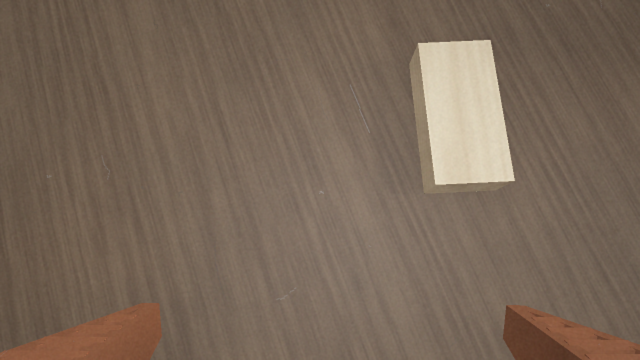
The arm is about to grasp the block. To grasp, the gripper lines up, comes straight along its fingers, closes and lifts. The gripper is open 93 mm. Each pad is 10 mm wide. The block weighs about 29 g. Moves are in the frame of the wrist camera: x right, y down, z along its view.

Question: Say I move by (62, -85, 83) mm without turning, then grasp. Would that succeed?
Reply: Yes.
